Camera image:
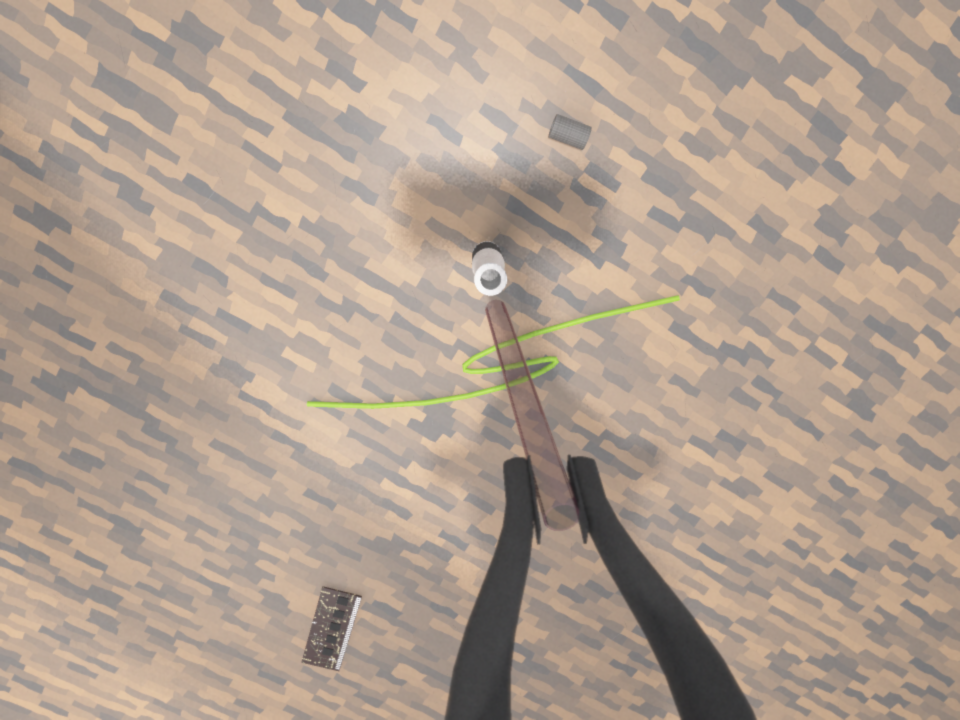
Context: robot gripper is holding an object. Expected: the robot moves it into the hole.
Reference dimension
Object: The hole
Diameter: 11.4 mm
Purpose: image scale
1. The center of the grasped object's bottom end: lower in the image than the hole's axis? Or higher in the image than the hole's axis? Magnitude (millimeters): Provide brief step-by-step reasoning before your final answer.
Leading end at [495, 309], hole at [490, 279]
Gap along the axis ≈ 25.7 mm
Pushed straight in, it lands at [493, 299]
Its miss has a component of 19.6 px down in the image
Scale that way ≈ 1.83 px/mm
Offset = 19.6 / 1.83 = 10.7 mm
Answer: 10.7 mm lower
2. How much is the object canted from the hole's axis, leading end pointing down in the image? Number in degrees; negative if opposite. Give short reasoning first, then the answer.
Leading end at [495, 309]
50 mm back along its center line: [511, 357]
If it were straight, that would be at [500, 335]
The difference has a component of 22.8 px down in the image
At about 2.28 px/mm, that's 22.8 / 2.28 = 10.0 mm
Its tail end leans asin(10.0 / 50) = 12° that way, so its leading end points up in the image
Answer: -12
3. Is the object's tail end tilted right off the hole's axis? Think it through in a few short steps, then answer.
Leading end at [495, 309]
50 mm back along its center line: [511, 357]
If it were straight, that would be at [500, 335]
The difference has a component of 11.4 px right
At about 2.38 px/mm, that's 11.4 / 2.38 = 4.8 mm
Its tail end leans asin(4.8 / 50) = 6° that way, so its leading end points left
Answer: yes
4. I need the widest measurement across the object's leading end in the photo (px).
21
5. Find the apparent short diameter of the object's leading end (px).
19
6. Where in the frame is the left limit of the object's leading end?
[485, 309]
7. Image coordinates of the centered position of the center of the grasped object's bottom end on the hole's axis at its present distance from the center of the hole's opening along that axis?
[492, 288]
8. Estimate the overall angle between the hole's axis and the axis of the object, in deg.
13
